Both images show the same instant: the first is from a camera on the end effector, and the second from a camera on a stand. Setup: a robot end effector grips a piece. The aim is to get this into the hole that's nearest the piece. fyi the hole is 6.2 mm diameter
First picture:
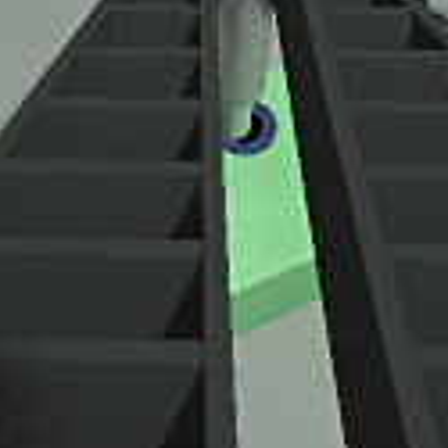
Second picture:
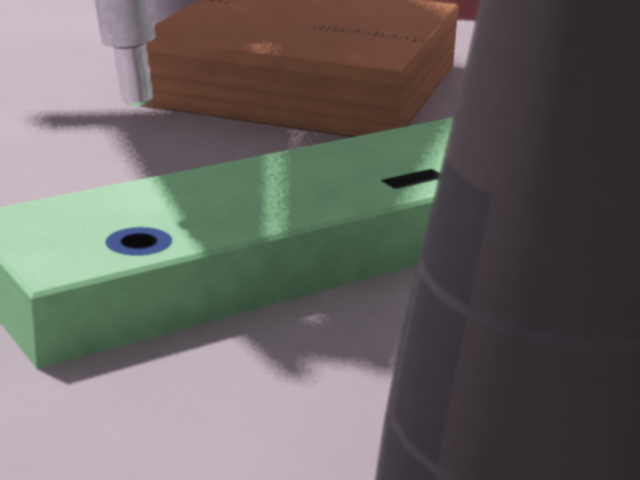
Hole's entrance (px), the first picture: (245, 127)
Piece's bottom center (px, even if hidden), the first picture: (232, 125)
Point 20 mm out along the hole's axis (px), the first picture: (237, 51)
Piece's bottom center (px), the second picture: (138, 102)
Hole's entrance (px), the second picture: (138, 241)
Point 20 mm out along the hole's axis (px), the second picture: (135, 128)
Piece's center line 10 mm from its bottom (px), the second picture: (129, 45)
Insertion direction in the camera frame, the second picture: [-0.04, 0.90, 0.43]
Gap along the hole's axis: 20 mm
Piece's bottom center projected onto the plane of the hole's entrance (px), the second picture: (141, 208)
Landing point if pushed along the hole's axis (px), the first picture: (241, 200)
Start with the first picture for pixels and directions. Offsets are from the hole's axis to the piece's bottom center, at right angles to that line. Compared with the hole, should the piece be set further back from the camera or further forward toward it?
Further back
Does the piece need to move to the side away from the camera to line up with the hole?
Yes
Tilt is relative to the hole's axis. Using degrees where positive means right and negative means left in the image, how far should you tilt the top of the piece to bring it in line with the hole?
-6.4°
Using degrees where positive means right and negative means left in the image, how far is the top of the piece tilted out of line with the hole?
6.4°
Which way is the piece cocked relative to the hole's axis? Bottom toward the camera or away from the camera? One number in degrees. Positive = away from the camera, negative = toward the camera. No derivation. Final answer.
2.2
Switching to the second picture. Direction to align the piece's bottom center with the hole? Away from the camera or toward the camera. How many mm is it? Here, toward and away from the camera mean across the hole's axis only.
13 mm toward
